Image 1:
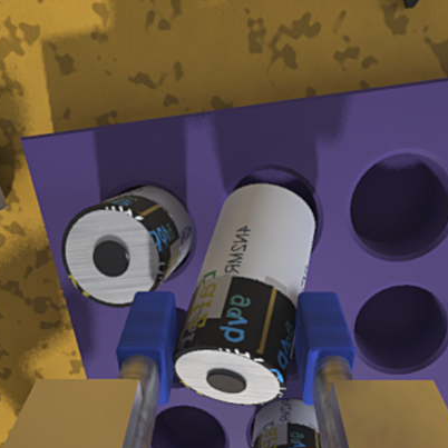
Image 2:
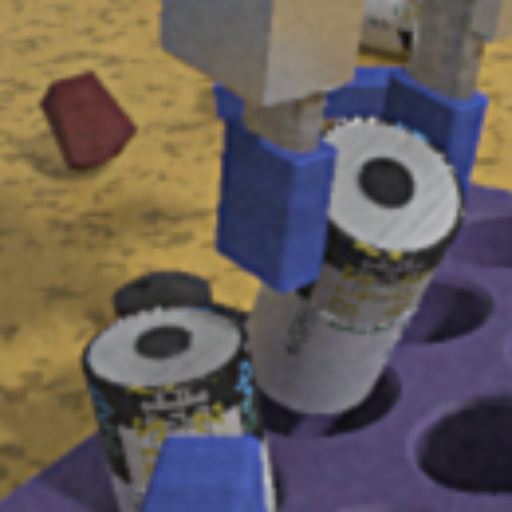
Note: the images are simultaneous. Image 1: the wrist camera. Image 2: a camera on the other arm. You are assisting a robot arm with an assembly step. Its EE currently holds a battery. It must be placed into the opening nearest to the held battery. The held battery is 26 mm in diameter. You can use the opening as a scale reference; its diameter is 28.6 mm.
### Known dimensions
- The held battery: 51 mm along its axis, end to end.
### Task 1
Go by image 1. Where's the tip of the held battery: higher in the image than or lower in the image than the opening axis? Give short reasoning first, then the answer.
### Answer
Tip at [267, 221], opening at [269, 221]
Gap along the axis ≈ 8.1 mm
Pushed straight in, it lands at [268, 216]
Its miss has a component of 4.6 px toward the top of the picture
Scale that way ≈ 3.48 px/mm
Offset = 4.6 / 3.48 = 1.3 mm
Answer: Higher
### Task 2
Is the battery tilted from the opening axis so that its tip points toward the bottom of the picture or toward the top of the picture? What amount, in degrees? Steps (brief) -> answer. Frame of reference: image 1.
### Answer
Tip at [267, 221]
50 mm back along its center line: [227, 379]
If it were straight, that would be at [255, 269]
The difference has a component of 126.7 px toward the bottom of the picture
At about 4.62 px/mm, that's 126.7 / 4.62 = 27.4 mm
Its rear end leans asin(27.4 / 50) = 33° that way, so its tip points toward the top of the picture
Answer: Up, 33°
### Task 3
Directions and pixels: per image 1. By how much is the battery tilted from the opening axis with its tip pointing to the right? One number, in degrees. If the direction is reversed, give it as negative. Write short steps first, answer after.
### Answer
Tip at [267, 221]
50 mm back along its center line: [227, 379]
If it were straight, that would be at [255, 269]
The difference has a component of 32.5 px to the left
At about 4.99 px/mm, that's 32.5 / 4.99 = 6.5 mm
Its rear end leans asin(6.5 / 50) = 7° that way, so its tip points to the right
Answer: 7
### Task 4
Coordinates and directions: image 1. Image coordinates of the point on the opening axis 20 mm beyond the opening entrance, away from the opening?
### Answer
[266, 234]
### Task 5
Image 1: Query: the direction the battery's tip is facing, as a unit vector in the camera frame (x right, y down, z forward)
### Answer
[0.21, -0.82, 0.53]
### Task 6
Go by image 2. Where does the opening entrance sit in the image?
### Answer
[321, 392]
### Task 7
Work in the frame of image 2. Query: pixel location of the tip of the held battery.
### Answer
[310, 353]
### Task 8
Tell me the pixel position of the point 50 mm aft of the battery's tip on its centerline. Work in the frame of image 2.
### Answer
[385, 185]
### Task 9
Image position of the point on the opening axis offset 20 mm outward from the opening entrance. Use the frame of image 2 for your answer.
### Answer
[309, 298]
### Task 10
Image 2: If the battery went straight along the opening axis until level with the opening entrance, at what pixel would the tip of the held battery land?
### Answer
[315, 390]
